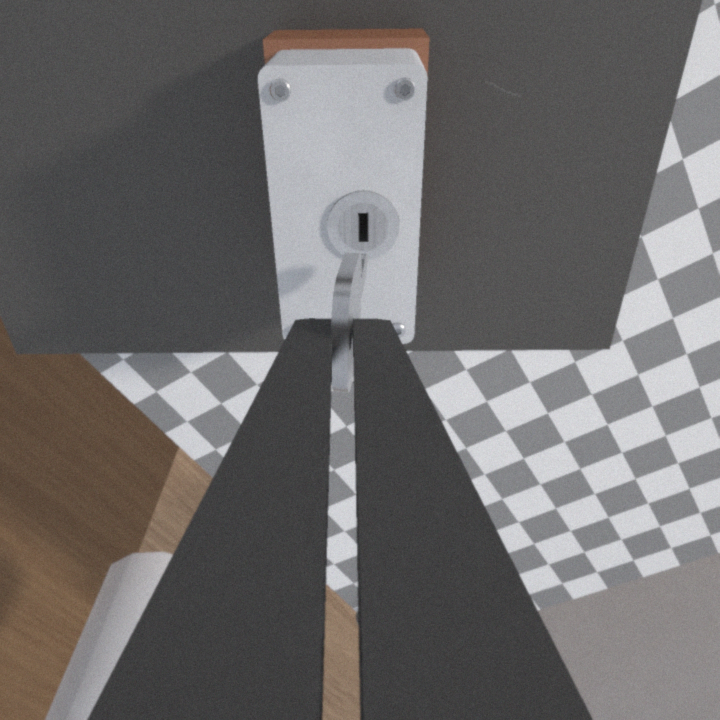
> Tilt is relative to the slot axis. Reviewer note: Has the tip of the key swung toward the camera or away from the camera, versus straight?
The tip has swung 2° away from the camera.
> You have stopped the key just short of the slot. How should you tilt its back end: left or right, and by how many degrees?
Right, 5°
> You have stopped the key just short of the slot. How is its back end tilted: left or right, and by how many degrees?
Left, 5°
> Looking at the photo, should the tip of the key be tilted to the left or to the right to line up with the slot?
To the left.
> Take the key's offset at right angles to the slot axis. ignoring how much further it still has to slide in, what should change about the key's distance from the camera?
make it closer
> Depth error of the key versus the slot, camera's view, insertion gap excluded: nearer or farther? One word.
farther
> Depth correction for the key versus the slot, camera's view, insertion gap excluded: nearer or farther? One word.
nearer
